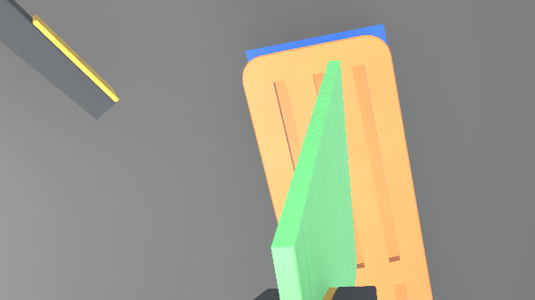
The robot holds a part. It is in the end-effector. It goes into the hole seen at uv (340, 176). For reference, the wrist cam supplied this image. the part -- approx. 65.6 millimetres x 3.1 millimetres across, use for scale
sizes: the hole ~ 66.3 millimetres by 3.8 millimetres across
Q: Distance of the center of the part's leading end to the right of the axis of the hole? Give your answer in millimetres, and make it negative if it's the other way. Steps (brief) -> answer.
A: Leading end at (344, 173), hole at (340, 176)
Gap along the axis ≈ 20.2 mm
Pushed straight in, it lands at (343, 159)
Its miss has a component of 3.2 px right
Scale that way ≈ 3.09 px/mm
Offset = 3.2 / 3.09 = 1.0 mm
Final answer: +1.0
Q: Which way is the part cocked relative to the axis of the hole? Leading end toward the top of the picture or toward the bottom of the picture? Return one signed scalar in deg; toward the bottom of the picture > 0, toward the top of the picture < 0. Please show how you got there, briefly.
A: Leading end at (344, 173)
50 mm back along its center line: (328, 280)
If it were straight, that would be at (347, 228)
The difference has a component of 55.4 px toward the bottom of the picture
At about 4.46 px/mm, that's 55.4 / 4.46 = 12.4 mm
Its back end leans asin(12.4 / 50) = 14° that way, so its leading end points toward the top of the picture
Final answer: -14
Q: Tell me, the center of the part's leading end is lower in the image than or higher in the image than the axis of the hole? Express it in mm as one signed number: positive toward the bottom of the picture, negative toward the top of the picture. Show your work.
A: Leading end at (344, 173), hole at (340, 176)
Gap along the axis ≈ 20.2 mm
Pushed straight in, it lands at (343, 159)
Its miss has a component of 17.1 px toward the top of the picture
Scale that way ≈ 3.02 px/mm
Offset = 17.1 / 3.02 = 5.7 mm
Final answer: -5.7
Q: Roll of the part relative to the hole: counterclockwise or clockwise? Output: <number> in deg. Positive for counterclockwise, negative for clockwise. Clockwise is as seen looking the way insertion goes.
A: -7
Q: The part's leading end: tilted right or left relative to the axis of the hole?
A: Right
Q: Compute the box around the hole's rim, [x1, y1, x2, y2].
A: [312, 72, 365, 269]
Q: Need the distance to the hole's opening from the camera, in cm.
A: 18.6 cm
